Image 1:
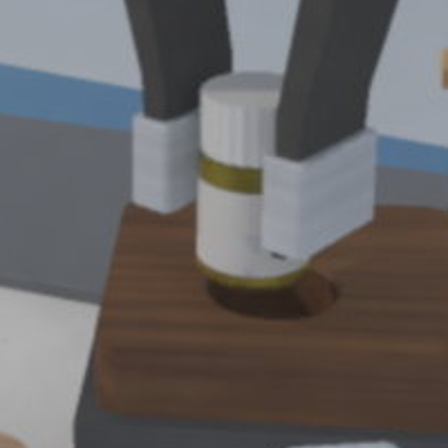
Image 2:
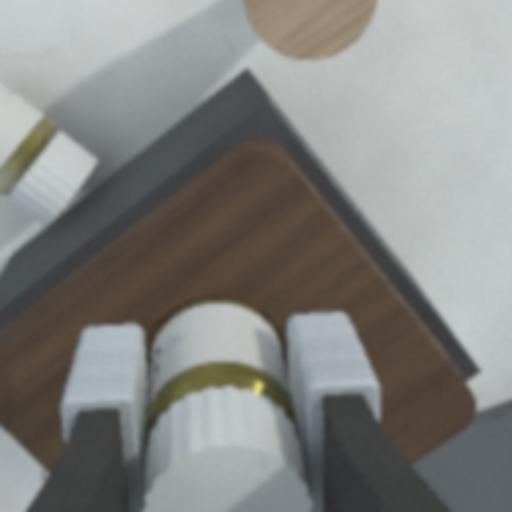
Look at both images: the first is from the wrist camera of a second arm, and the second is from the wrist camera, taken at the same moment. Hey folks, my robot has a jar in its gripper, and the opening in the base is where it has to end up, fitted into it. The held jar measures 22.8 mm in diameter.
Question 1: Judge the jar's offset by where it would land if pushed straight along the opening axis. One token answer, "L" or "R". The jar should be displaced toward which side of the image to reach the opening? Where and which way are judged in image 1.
R
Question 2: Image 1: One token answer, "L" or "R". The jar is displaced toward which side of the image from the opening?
L
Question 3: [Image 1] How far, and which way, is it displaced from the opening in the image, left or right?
4.3 mm left
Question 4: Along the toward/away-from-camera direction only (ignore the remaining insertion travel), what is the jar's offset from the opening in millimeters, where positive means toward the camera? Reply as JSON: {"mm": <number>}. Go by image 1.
{"mm": 5.5}
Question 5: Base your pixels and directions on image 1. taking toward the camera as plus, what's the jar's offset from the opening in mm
+5.5 mm
